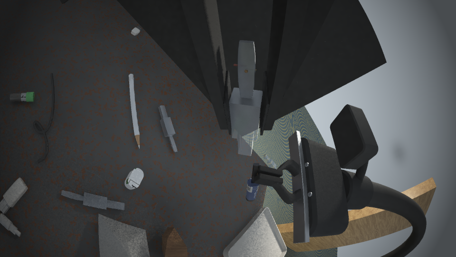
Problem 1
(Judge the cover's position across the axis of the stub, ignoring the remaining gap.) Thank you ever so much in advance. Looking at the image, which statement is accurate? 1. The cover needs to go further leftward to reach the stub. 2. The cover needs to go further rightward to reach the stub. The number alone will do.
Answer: 2
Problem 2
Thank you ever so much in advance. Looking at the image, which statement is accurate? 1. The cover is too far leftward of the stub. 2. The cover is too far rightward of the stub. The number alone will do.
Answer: 1
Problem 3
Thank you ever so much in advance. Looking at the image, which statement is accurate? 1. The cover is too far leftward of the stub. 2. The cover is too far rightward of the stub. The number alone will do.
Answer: 1
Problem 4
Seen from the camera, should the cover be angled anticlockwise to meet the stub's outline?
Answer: Yes
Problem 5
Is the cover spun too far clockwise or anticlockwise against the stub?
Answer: clockwise
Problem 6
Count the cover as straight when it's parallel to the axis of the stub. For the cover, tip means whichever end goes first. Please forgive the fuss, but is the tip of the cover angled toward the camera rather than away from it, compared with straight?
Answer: No
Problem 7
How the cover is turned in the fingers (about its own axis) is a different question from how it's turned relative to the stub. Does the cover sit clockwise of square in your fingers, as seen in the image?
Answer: Yes
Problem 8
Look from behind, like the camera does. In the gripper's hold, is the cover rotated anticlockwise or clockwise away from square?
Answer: It's rotated clockwise by 9 degrees.
